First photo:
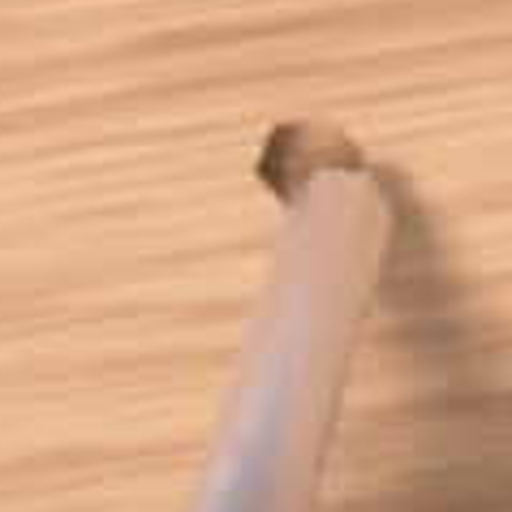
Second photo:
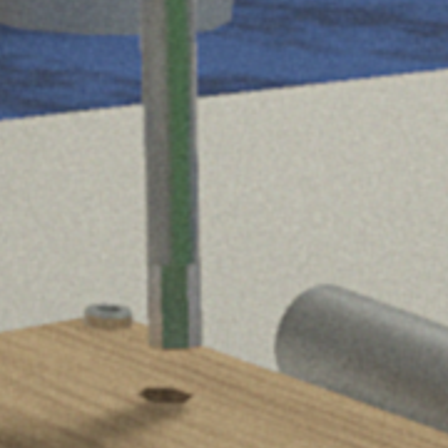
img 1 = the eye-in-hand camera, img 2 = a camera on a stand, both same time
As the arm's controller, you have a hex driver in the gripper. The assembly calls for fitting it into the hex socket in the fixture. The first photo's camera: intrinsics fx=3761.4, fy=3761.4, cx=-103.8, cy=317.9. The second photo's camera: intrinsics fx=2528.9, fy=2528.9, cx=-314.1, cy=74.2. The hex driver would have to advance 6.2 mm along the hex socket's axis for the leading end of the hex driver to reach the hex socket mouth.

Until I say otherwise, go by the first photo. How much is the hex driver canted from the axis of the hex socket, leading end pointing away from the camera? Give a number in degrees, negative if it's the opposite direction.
4
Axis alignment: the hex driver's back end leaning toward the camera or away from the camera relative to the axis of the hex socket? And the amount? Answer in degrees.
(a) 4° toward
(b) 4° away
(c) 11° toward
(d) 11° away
a
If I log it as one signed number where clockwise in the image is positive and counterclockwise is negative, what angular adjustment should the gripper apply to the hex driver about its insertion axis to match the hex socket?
-12°
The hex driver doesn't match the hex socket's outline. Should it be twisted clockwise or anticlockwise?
anticlockwise
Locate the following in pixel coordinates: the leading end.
(341, 208)
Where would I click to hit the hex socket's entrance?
(308, 163)
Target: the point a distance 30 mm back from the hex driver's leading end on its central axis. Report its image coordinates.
(267, 448)
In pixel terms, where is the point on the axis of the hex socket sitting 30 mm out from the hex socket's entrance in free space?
(336, 414)
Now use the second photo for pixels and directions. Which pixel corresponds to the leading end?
(175, 348)
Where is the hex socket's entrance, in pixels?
(165, 395)
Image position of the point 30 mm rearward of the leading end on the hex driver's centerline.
(169, 91)
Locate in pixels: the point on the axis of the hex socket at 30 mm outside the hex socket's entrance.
(176, 146)
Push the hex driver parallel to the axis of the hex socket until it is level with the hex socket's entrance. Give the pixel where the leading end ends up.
(173, 399)
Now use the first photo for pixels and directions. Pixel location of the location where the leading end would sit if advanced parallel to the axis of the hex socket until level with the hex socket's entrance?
(335, 161)
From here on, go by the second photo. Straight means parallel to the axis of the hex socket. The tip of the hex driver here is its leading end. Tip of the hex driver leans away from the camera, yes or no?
No
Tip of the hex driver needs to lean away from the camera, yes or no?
Yes
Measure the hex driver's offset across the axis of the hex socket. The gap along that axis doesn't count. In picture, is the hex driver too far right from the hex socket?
Yes
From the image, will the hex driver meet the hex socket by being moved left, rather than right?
Yes
